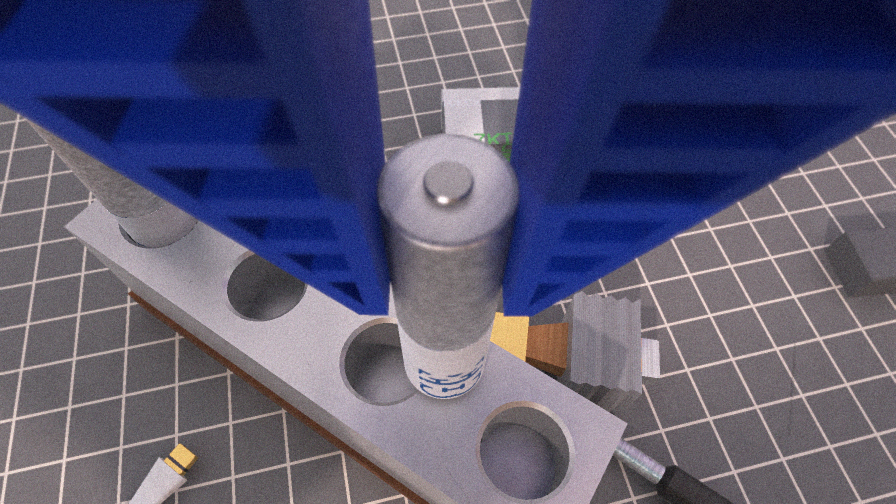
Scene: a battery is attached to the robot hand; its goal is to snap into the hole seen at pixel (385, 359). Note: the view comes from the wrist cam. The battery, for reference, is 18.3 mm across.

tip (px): [444, 359]
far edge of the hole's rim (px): [382, 321]
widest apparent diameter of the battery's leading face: 81 px
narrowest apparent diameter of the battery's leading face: 77 px
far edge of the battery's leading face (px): [439, 322]
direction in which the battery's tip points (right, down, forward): [-0.01, 0.50, 0.86]
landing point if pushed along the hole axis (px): [444, 361]
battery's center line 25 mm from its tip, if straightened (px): [445, 314]
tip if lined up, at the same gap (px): [385, 357]

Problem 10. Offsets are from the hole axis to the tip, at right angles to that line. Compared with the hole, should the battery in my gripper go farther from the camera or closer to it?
It should go farther from the camera.

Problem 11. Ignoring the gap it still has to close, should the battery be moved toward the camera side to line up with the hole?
No
